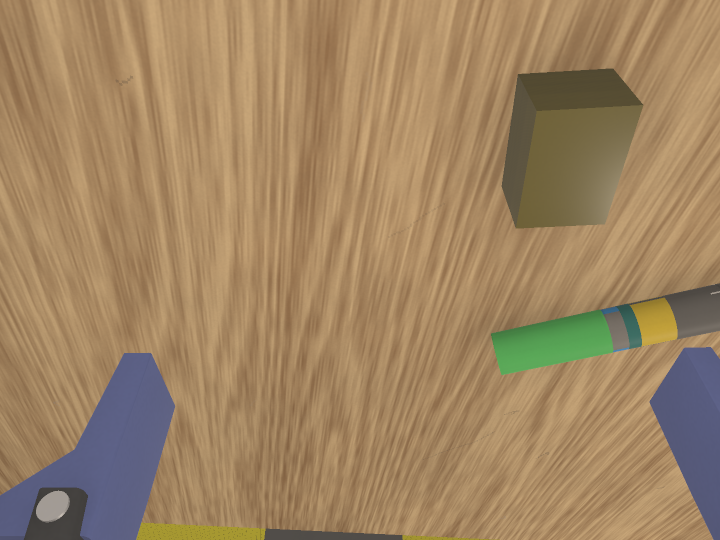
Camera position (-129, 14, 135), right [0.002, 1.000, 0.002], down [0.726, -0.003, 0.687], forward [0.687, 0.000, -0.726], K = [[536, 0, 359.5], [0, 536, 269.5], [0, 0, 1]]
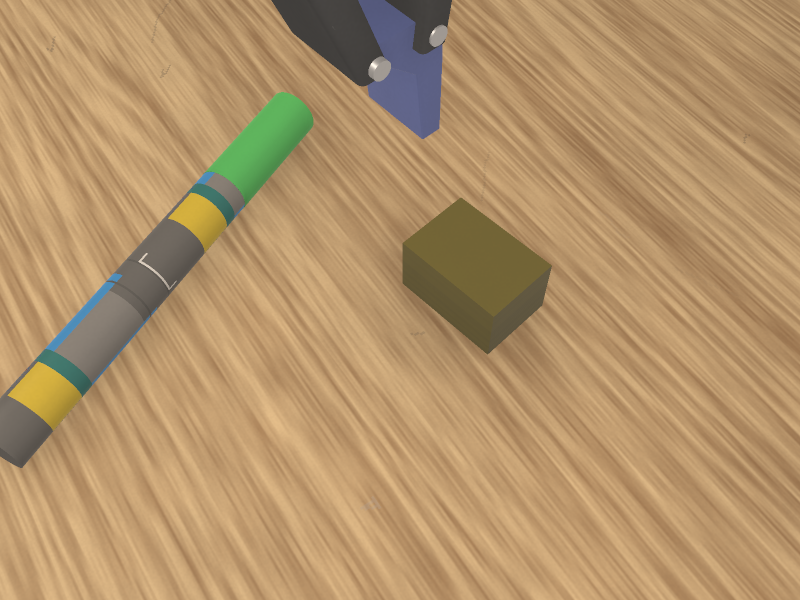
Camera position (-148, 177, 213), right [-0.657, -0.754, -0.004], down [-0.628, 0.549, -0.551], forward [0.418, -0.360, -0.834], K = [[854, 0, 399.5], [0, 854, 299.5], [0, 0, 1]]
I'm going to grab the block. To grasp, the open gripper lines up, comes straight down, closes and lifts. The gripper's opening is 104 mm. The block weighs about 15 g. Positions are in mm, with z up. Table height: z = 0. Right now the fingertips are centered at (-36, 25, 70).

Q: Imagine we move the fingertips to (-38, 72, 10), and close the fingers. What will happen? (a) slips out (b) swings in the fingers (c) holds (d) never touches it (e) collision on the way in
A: c

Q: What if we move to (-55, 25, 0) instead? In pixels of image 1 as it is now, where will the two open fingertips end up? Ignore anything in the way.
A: (212, 131) and (588, 126)

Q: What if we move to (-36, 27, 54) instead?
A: (189, 325) and (645, 320)

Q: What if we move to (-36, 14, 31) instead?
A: (159, 257) and (559, 253)

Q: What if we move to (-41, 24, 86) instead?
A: (124, 441) and (706, 436)

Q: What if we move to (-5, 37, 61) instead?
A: (250, 422) and (652, 418)

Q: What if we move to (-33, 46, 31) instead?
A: (285, 266) and (680, 262)
